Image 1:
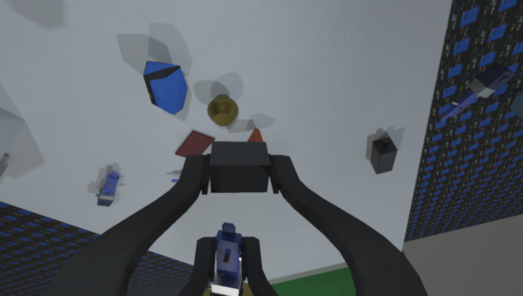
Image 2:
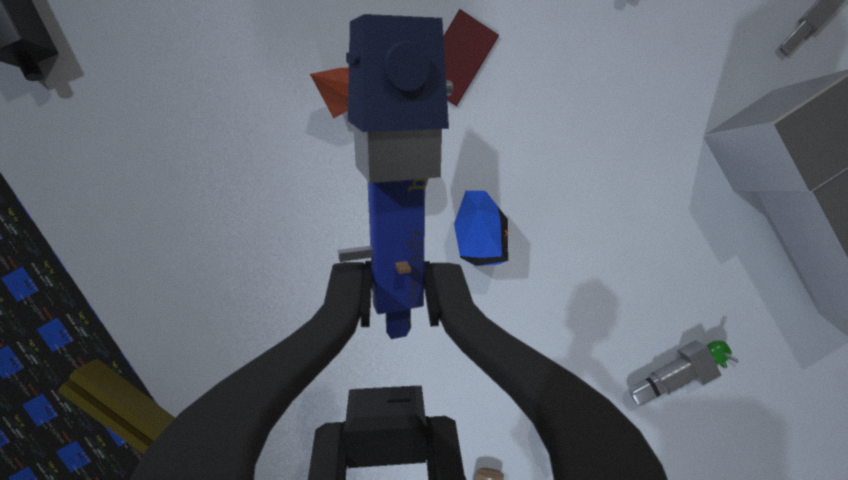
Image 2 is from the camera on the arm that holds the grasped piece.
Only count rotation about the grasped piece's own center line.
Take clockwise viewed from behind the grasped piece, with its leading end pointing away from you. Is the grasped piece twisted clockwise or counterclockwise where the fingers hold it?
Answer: counterclockwise
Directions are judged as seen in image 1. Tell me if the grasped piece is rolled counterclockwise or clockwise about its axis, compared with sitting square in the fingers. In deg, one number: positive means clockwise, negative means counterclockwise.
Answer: 14
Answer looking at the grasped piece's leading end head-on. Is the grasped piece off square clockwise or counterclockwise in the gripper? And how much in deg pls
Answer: clockwise, 14°
